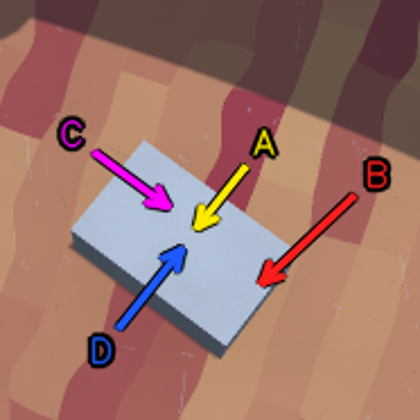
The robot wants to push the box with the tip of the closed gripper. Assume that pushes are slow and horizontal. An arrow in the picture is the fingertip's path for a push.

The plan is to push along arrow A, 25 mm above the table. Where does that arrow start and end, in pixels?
From (245, 167) to (197, 227)

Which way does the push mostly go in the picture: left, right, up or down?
down

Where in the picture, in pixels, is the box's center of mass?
(182, 251)

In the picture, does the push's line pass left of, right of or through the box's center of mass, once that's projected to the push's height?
Through it

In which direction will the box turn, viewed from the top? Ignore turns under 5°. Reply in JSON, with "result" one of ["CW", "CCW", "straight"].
{"result": "straight"}
